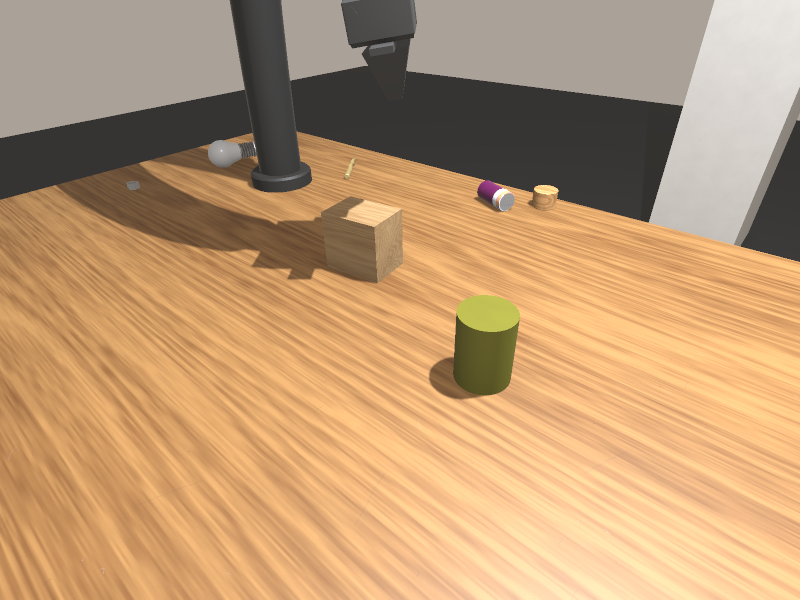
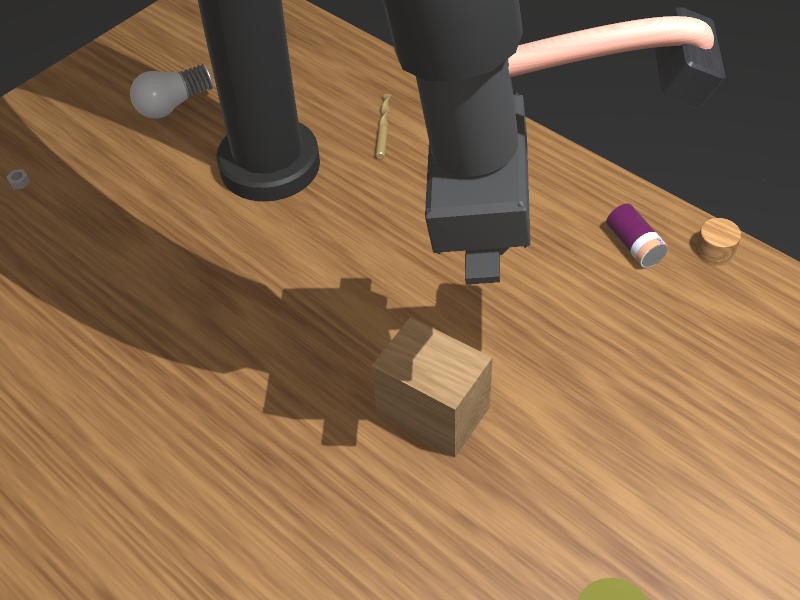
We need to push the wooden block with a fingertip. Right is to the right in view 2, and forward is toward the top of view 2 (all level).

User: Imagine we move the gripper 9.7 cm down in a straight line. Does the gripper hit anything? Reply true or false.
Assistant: false
